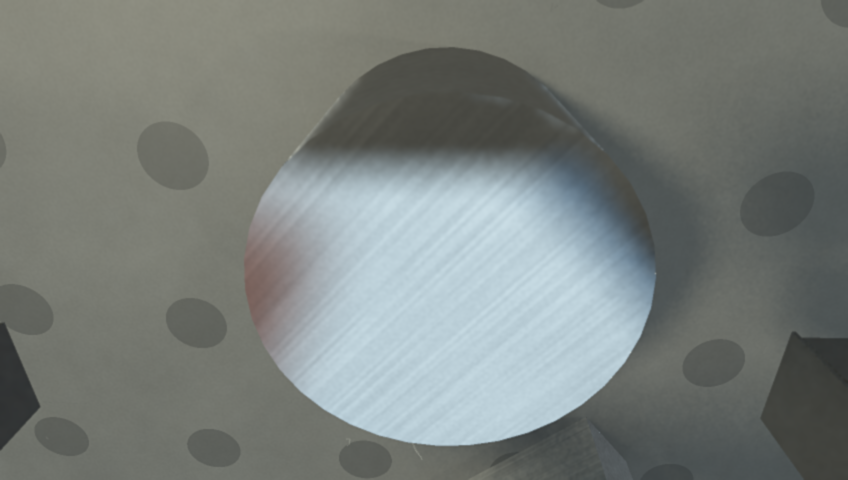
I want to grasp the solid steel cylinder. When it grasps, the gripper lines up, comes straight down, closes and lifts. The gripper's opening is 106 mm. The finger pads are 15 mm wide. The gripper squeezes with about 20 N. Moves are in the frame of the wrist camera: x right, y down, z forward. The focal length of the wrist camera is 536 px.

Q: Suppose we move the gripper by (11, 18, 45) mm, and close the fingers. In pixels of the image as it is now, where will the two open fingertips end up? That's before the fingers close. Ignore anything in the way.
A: (217, 400) and (691, 407)

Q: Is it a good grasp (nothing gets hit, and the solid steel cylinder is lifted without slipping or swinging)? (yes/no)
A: no
